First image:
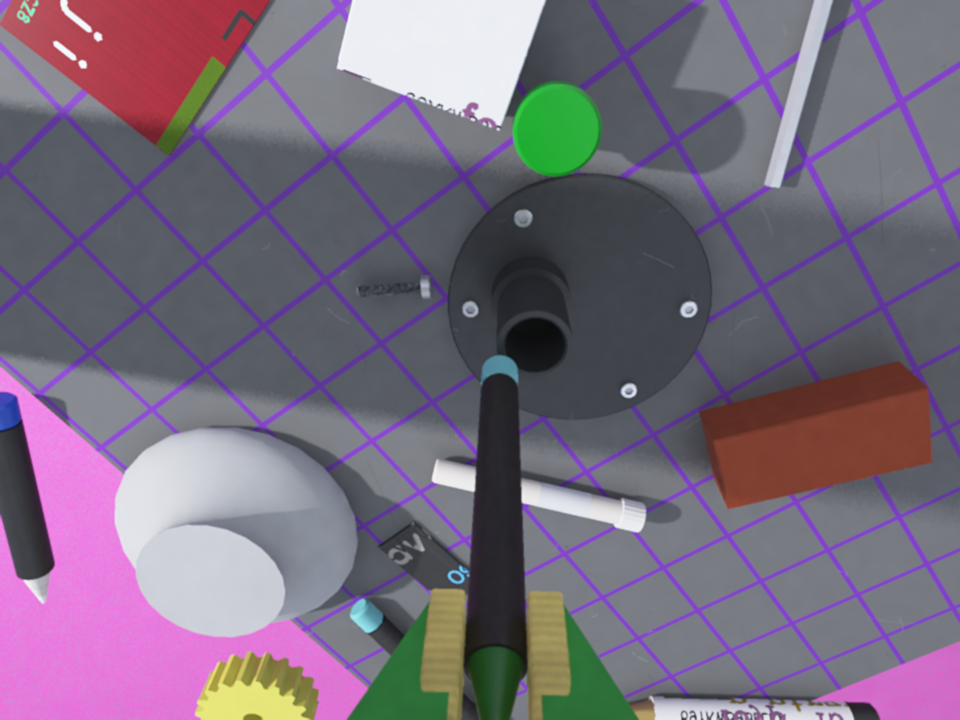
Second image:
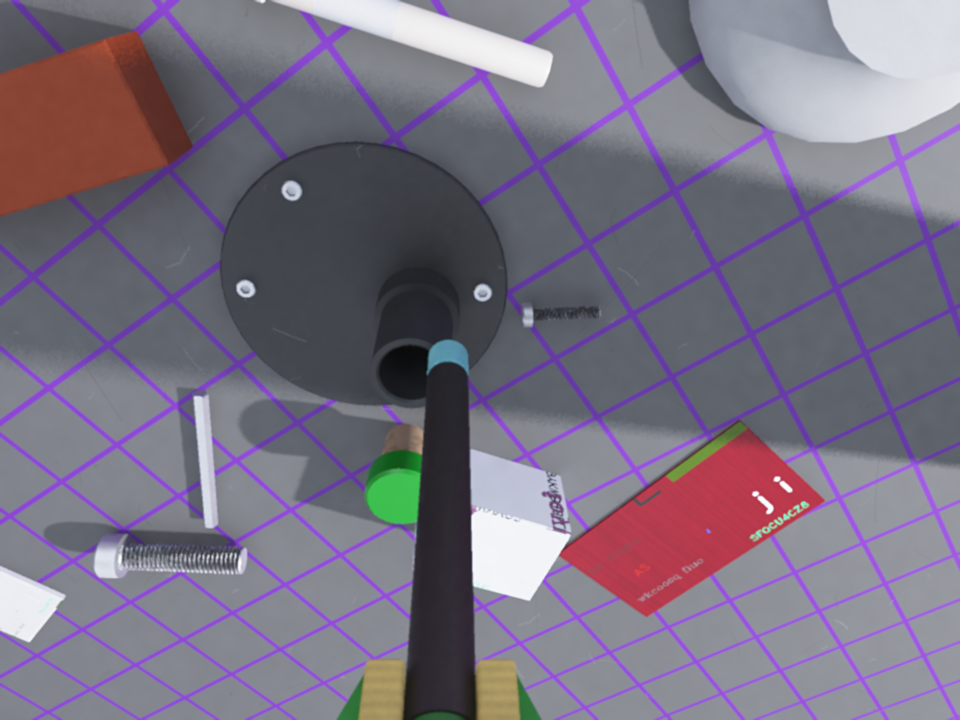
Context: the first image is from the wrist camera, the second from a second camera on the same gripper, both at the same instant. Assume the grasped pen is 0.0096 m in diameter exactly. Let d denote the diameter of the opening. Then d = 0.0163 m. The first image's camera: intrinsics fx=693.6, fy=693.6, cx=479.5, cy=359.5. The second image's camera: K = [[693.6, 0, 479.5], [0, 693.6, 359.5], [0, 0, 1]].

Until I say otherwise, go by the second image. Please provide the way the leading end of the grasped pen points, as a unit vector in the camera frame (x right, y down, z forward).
[-0.03, -0.51, 0.86]
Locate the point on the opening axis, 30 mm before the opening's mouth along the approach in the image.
(402, 448)
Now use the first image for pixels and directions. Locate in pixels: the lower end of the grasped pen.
(499, 369)
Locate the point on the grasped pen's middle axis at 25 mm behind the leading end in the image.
(499, 417)
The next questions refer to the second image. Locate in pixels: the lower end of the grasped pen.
(448, 355)
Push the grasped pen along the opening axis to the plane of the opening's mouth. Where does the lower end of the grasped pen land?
(448, 352)
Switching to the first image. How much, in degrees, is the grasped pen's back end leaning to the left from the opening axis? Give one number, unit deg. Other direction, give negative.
0.0
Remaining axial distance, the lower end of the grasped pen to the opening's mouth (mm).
1.1 mm
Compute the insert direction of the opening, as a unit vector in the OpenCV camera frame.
[0.03, -0.45, 0.89]
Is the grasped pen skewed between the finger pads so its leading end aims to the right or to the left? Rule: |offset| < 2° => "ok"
ok
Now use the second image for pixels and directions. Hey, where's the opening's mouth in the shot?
(410, 374)
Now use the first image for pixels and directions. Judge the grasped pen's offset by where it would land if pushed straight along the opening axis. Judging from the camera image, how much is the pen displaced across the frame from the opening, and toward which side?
9.7 mm toward the left
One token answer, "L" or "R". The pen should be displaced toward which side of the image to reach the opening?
R
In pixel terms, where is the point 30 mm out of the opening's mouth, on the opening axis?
(540, 402)
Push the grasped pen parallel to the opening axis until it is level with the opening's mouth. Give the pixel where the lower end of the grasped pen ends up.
(499, 367)
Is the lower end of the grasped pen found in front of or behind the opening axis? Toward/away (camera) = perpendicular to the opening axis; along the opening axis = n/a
Behind
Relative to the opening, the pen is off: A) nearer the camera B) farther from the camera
B
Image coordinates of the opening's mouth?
(534, 346)
